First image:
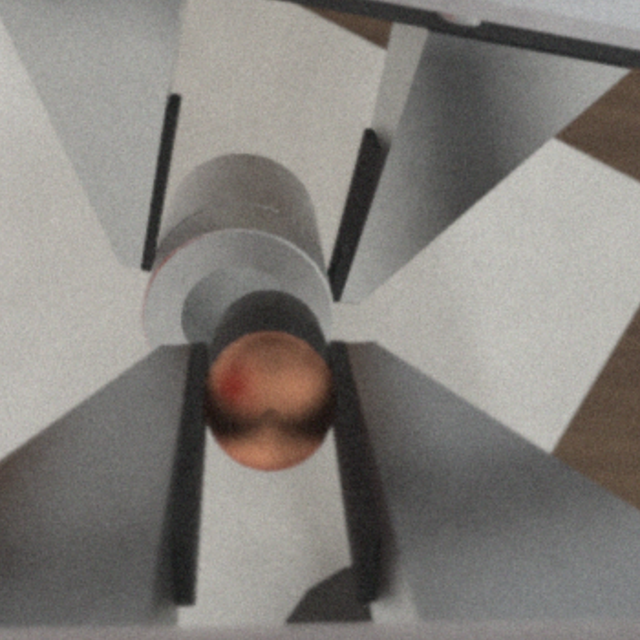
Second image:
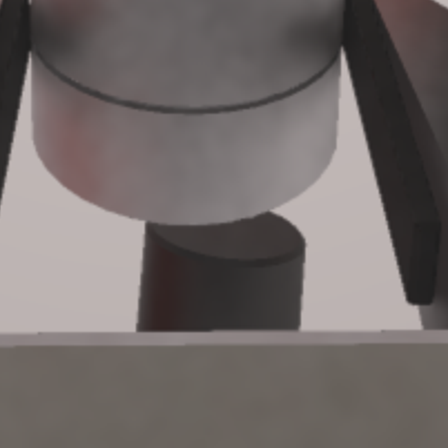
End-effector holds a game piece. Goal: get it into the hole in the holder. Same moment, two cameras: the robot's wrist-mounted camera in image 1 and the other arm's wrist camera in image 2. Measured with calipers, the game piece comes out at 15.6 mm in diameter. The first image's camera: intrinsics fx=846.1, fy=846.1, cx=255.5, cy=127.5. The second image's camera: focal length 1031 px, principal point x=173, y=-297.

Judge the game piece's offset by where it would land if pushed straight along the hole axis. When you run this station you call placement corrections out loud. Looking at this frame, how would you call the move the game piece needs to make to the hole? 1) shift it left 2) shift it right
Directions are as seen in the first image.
1

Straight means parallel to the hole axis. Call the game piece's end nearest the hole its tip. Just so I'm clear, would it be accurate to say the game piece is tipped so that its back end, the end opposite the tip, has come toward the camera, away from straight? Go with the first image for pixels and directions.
Yes

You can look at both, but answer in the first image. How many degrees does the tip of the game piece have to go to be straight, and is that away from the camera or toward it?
19°, toward the camera

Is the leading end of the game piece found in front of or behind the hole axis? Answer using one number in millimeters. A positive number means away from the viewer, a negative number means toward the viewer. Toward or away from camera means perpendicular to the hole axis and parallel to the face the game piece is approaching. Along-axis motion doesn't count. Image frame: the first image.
-1

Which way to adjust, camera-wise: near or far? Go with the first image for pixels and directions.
Far.
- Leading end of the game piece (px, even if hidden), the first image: x=268, y=345
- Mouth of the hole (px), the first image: x=238, y=319
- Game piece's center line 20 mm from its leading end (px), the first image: x=269, y=378
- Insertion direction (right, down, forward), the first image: [-0.01, -0.26, 0.96]
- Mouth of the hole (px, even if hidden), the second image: x=184, y=122
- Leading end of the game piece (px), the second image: x=225, y=227
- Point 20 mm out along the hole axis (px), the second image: x=181, y=301
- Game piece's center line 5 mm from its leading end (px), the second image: x=221, y=281
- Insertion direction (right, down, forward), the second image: [0.01, -0.98, -0.20]
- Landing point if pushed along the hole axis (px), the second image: x=228, y=136
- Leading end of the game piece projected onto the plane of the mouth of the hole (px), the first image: x=267, y=311

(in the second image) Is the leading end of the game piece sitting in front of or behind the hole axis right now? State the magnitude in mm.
2 mm in front

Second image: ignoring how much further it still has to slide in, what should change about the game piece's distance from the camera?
make it farther

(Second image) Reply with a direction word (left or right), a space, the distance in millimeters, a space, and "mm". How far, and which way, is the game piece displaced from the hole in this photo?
right 4 mm
